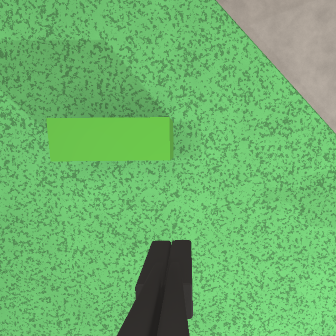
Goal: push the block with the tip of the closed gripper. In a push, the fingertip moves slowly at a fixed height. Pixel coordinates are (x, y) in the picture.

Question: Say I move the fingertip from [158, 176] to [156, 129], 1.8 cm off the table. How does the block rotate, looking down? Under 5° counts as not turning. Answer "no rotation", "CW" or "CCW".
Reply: CCW
